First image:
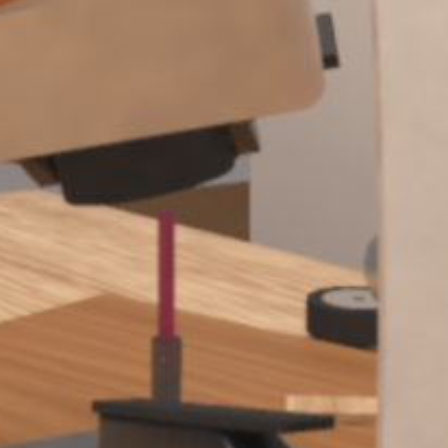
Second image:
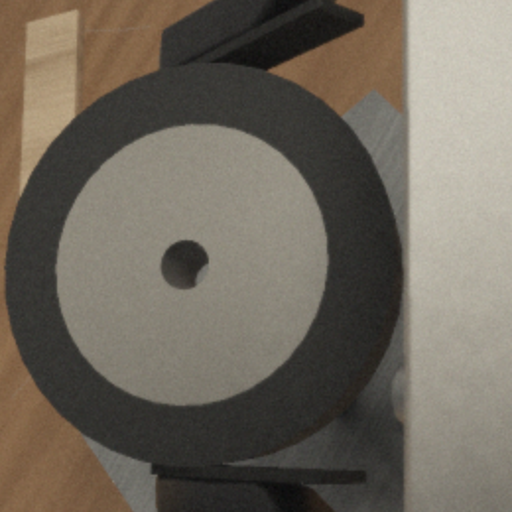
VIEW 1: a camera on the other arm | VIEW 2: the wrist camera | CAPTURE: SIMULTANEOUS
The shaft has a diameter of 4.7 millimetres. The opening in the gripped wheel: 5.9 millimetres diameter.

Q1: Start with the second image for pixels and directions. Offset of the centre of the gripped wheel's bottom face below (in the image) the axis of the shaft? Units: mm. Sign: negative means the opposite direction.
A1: 4
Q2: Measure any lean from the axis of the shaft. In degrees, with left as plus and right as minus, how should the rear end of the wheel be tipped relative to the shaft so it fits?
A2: +2°
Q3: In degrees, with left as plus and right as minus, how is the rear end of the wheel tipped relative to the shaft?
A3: -2°
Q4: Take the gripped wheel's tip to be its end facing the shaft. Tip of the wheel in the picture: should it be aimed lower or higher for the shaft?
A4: lower
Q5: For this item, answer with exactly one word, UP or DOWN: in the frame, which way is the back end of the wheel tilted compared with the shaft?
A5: DOWN
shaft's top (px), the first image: x=166, y=211
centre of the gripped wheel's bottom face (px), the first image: x=150, y=183
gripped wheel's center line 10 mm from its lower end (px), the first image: x=142, y=147
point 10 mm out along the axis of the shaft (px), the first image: x=166, y=174
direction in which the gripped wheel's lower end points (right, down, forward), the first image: [0.23, 0.95, 0.21]
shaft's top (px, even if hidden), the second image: x=236, y=269
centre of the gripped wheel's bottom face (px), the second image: x=216, y=283
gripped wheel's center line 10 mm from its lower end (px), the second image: x=196, y=271
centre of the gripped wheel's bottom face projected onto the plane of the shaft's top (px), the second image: x=232, y=300
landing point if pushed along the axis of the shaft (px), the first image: x=150, y=210
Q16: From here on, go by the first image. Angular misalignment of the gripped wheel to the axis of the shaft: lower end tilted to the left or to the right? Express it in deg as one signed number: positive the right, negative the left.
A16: 12
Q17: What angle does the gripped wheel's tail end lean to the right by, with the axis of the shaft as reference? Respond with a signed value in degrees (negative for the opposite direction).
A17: -12
